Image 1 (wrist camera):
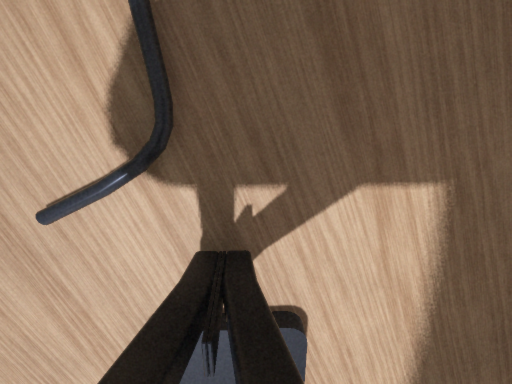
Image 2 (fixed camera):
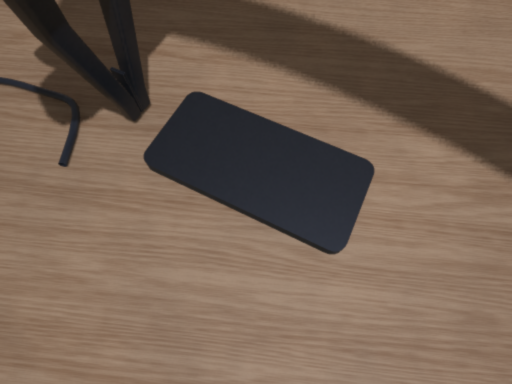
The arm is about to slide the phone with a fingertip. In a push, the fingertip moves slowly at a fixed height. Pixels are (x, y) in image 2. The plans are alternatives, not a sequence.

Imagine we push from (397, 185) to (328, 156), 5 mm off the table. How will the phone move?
It slides, and turns counterclockwise by about 5° (seen from above).

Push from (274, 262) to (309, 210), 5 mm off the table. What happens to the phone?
It slides, and turns counterclockwise by about 20° (seen from above).

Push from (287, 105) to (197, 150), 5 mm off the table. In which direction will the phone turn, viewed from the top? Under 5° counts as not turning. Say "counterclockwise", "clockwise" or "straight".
counterclockwise
